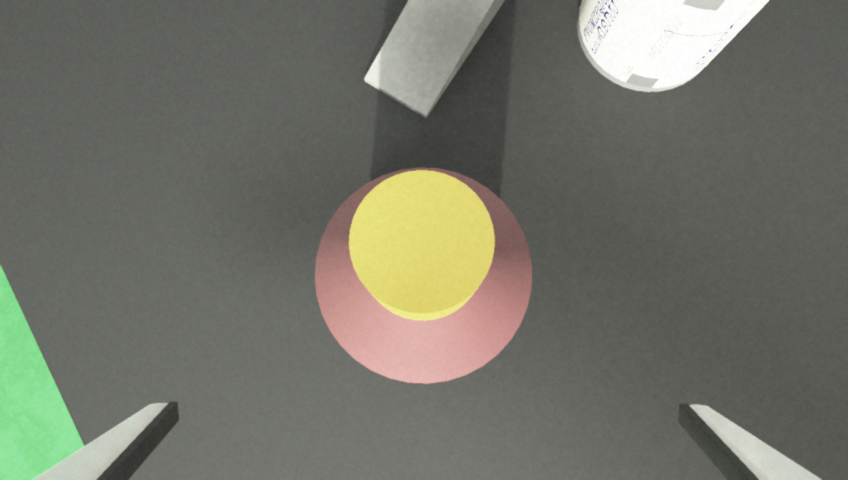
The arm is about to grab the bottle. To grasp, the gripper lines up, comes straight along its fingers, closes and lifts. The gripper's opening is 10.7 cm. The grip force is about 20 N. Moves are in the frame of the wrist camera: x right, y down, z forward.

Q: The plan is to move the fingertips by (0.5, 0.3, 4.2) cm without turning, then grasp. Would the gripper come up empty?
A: Yes
